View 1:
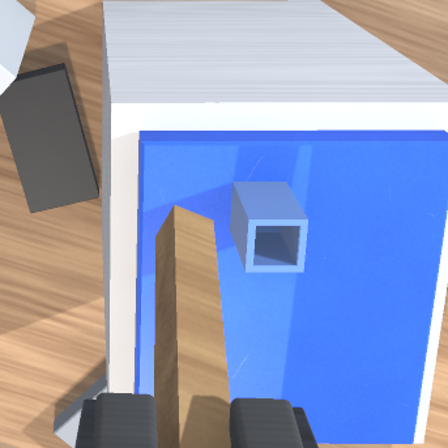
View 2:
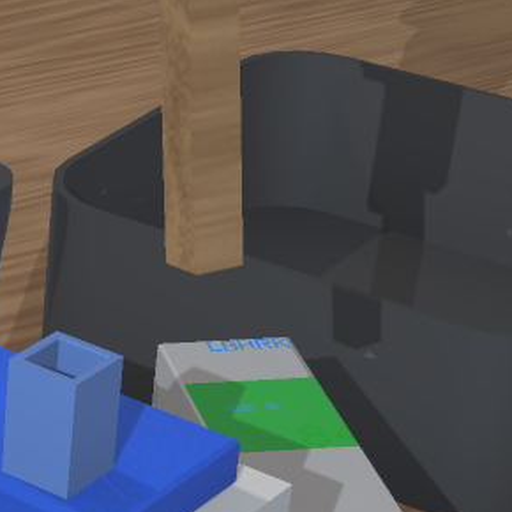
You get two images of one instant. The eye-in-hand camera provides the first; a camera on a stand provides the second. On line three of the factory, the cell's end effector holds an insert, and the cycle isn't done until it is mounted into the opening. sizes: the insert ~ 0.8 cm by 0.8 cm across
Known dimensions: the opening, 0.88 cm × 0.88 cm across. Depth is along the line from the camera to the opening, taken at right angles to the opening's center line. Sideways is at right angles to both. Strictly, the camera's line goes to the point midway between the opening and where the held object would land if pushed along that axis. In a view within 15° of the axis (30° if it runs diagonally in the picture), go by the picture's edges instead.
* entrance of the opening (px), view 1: (276, 246)
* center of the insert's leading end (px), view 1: (184, 227)
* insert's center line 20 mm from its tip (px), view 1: (187, 300)
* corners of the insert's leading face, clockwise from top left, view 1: (174, 203), (213, 219), (194, 250), (155, 235)
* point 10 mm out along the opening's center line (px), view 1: (288, 270)
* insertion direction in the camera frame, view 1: [0.01, -0.30, 0.95]
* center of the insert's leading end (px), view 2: (204, 265)
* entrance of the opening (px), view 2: (66, 357)
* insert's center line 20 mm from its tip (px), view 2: (201, 131)
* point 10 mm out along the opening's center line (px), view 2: (70, 296)
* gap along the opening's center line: 10.7 mm
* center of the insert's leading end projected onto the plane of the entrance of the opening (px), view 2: (197, 330)
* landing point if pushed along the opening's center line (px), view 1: (178, 203)

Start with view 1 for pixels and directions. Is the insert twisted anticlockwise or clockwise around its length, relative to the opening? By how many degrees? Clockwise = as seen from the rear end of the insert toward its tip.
23° clockwise

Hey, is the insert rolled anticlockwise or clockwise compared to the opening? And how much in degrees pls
23° clockwise

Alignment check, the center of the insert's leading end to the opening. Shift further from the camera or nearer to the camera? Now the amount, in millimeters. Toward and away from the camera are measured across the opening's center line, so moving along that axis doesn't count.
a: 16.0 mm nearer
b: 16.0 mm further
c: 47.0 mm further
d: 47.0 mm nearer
b

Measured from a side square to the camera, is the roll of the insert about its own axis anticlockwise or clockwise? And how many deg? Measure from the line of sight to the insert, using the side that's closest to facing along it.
28° clockwise

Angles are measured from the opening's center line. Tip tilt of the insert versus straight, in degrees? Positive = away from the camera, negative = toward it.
-8°

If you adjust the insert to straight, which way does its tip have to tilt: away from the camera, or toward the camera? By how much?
Away from the camera, 8 degrees

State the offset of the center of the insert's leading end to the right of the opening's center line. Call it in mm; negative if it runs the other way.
-15.4

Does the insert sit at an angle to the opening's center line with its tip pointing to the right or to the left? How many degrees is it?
8° right
